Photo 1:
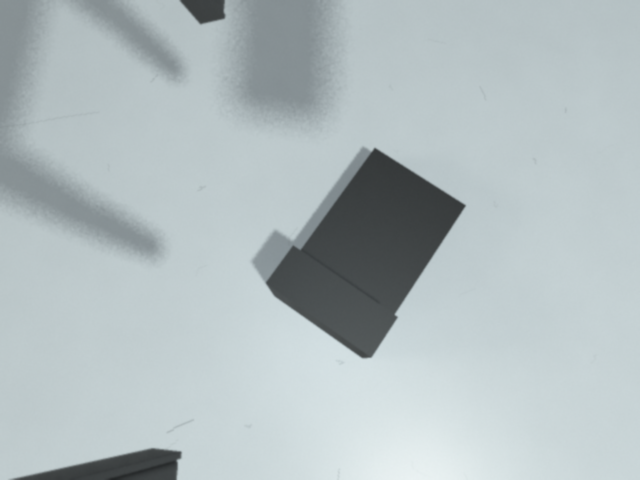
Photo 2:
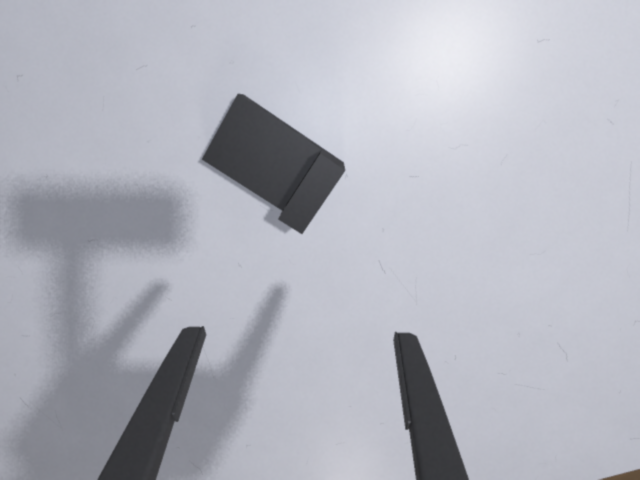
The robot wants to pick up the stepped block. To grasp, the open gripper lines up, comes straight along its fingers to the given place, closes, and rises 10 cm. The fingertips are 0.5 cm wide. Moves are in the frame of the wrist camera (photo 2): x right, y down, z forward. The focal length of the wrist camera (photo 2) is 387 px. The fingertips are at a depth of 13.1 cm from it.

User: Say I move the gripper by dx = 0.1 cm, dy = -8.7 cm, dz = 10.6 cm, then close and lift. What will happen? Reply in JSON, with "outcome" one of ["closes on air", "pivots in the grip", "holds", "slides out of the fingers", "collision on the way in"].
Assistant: {"outcome": "slides out of the fingers"}
